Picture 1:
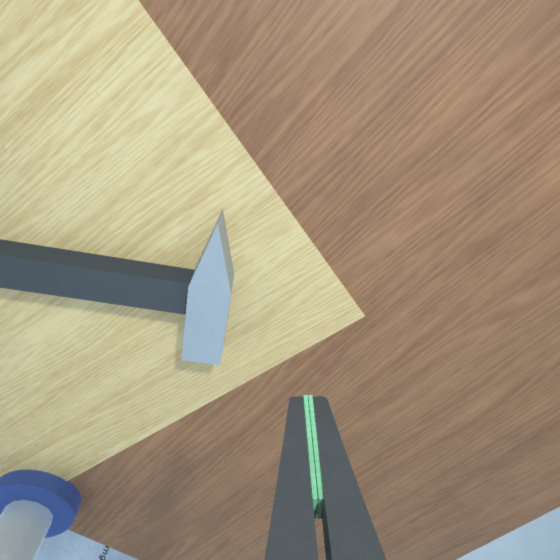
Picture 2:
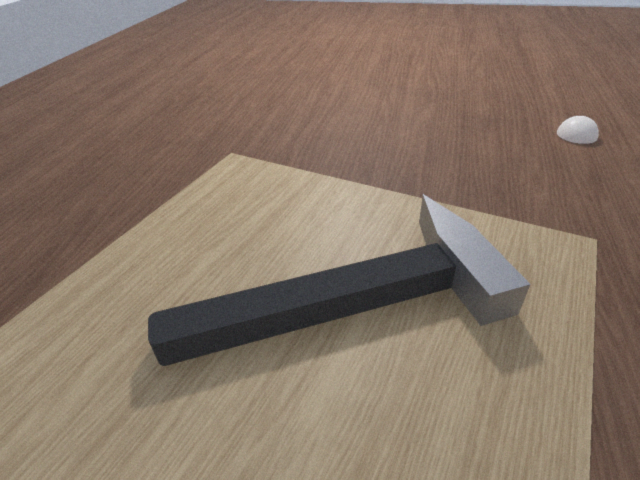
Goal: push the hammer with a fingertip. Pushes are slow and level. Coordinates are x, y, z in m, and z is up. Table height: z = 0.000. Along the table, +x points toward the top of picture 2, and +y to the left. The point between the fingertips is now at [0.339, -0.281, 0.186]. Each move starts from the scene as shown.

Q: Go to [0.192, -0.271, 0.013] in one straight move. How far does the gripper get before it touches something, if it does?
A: About 0.205 m

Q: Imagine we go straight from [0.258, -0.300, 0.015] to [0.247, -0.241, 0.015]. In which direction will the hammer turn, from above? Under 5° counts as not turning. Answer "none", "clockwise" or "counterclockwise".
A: none
